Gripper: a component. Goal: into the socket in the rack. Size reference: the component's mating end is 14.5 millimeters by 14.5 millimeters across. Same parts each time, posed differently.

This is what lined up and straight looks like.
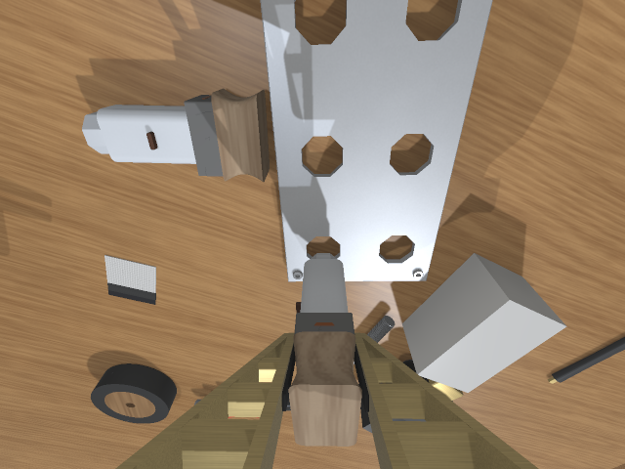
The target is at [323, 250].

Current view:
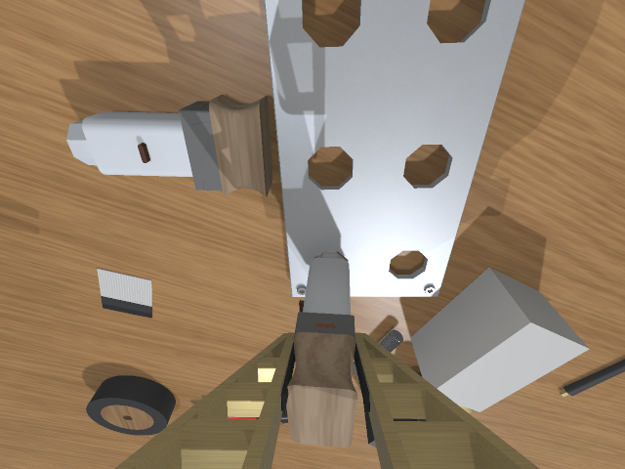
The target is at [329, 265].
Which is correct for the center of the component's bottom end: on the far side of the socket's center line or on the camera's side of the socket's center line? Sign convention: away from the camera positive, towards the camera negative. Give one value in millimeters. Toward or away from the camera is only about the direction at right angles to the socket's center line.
-1.6

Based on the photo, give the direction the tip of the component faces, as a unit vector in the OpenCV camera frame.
[0.09, -0.55, 0.83]

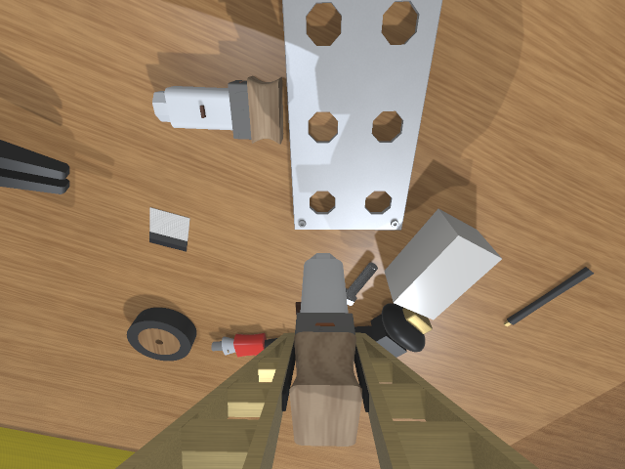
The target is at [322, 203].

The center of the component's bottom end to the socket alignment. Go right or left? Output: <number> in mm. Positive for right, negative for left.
0.0

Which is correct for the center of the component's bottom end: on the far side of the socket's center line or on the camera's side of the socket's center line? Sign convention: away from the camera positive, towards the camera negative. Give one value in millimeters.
0.0

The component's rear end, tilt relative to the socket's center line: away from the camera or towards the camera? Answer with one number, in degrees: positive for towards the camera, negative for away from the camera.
-0.1

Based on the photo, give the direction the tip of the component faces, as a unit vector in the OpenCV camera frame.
[0.02, -0.54, 0.84]

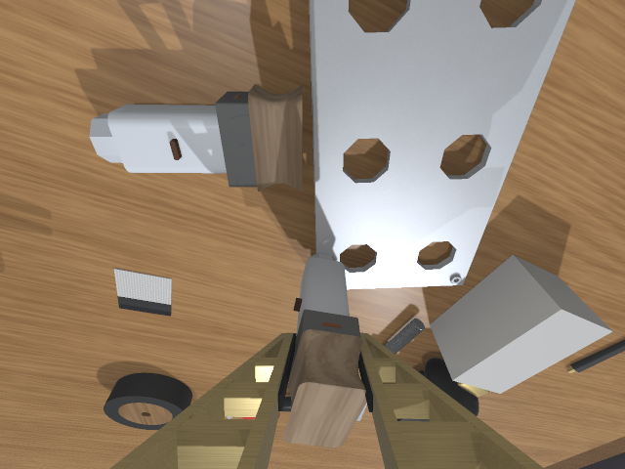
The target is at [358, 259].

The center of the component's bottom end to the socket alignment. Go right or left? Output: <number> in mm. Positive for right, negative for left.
+16.7

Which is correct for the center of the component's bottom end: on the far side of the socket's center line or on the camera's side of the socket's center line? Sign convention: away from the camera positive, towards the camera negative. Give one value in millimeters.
+0.1

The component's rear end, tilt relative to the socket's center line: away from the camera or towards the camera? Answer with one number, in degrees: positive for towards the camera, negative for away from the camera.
+4.4

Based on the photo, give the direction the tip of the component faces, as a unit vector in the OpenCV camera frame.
[0.02, -0.54, 0.84]

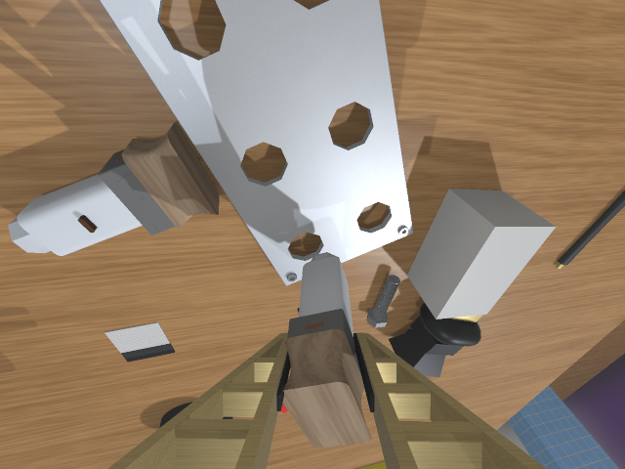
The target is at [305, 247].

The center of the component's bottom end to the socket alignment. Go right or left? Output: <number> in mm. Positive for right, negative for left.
-5.9

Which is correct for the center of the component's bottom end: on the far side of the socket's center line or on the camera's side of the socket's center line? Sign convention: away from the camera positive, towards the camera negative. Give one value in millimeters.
+3.3

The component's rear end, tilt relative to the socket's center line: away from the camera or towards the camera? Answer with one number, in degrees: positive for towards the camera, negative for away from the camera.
+9.1

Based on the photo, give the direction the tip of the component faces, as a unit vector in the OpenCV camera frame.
[0.02, -0.54, 0.84]

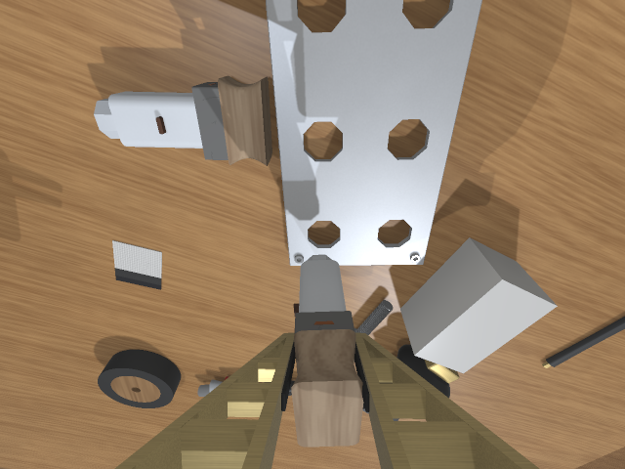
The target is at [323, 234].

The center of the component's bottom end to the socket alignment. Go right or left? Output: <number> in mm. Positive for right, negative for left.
+2.3

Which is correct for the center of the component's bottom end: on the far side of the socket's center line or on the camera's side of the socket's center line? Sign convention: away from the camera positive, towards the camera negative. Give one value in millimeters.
+4.6

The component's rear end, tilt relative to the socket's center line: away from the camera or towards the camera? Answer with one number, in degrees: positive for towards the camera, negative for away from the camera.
+1.8

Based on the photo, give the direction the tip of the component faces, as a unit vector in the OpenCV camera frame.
[-0.02, -0.51, 0.86]

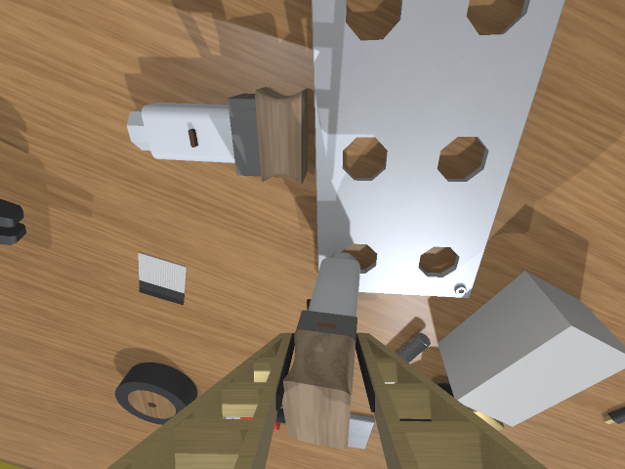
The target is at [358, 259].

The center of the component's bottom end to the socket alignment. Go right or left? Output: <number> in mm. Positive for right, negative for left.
+7.4

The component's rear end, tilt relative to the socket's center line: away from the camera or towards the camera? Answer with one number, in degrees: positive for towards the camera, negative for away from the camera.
-2.8

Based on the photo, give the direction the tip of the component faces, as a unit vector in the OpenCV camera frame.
[0.19, -0.55, 0.82]
